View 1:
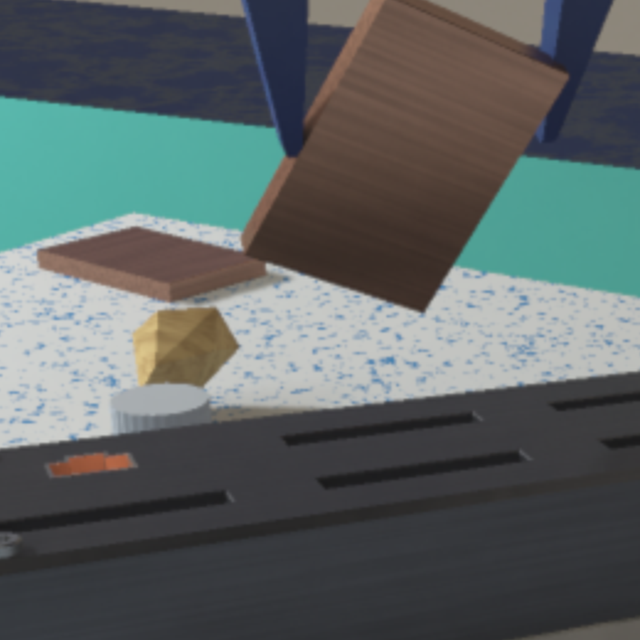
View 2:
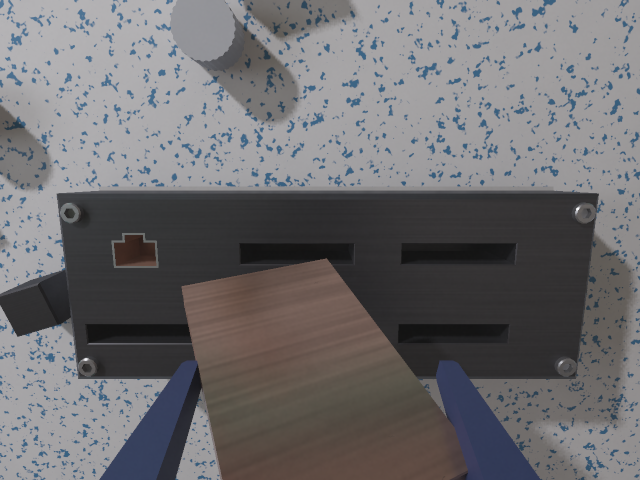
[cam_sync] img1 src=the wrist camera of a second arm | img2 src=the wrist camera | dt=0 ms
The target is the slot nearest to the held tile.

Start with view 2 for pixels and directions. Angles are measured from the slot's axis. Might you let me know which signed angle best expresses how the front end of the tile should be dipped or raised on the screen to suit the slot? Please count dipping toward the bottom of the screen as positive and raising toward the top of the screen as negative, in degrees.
+23°

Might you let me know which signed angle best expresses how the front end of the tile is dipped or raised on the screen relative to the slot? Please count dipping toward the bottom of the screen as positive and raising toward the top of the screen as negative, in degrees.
-23°

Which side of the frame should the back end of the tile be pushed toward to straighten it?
Left

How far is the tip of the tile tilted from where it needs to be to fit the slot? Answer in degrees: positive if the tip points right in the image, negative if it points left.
-24°

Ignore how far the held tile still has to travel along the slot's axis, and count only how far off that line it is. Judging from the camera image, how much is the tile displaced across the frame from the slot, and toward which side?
7 mm toward the left
